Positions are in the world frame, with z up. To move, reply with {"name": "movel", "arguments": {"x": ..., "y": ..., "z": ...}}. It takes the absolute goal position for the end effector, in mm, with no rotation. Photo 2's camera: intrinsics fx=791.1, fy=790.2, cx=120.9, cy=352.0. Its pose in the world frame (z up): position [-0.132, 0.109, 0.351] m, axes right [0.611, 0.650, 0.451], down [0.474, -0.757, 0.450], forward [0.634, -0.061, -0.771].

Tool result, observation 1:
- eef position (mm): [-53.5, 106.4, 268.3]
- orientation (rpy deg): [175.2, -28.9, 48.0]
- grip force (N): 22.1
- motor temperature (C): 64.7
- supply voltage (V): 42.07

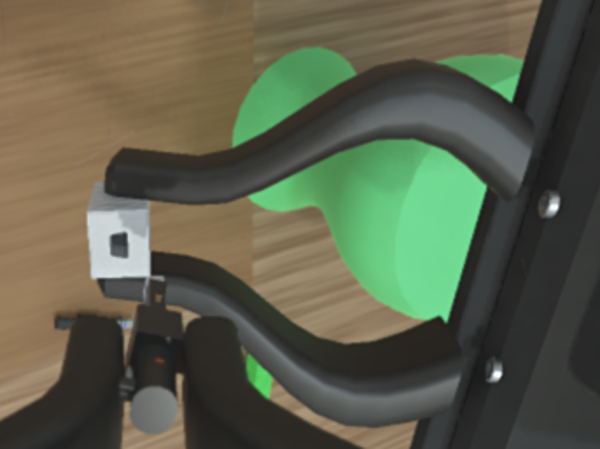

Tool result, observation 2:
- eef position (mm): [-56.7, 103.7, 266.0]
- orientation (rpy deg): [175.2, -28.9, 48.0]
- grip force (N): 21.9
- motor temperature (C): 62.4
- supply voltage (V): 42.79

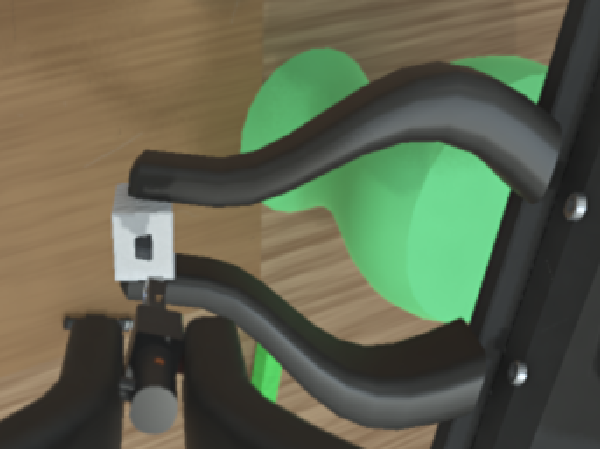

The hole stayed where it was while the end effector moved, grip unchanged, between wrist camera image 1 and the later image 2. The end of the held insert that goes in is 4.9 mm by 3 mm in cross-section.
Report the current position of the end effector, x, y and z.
[-56.7, 103.7, 266.0]
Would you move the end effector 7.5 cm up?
{"name": "movel", "arguments": {"x": -56.7, "y": 103.7, "z": 341.0}}
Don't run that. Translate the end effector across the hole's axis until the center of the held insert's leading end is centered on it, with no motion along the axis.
{"name": "movel", "arguments": {"x": -59.0, "y": 103.6, "z": 265.0}}
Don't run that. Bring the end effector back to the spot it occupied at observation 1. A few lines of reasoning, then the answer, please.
Now at [-56.7, 103.7, 266.0]
Move by [3.2, 2.7, 2.3]
x: -56.7 + 3.2 = -53.5
y: 103.7 + 2.7 = 106.4
z: 266.0 + 2.3 = 268.3
=> {"name": "movel", "arguments": {"x": -53.5, "y": 106.4, "z": 268.3}}
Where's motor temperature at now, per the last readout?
62.4 C
